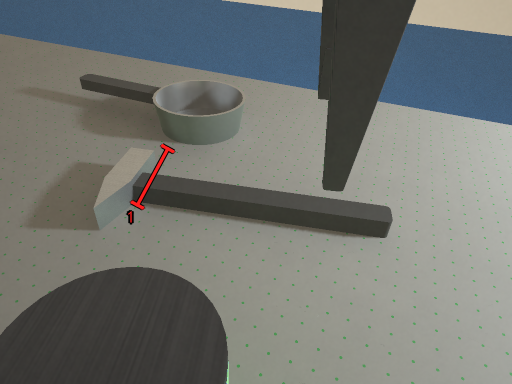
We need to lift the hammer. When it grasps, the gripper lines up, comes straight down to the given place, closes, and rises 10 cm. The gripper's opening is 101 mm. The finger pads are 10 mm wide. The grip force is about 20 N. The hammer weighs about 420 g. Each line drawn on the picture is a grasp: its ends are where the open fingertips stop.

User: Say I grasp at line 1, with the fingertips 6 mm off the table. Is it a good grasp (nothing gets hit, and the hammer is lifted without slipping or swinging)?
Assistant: Yes
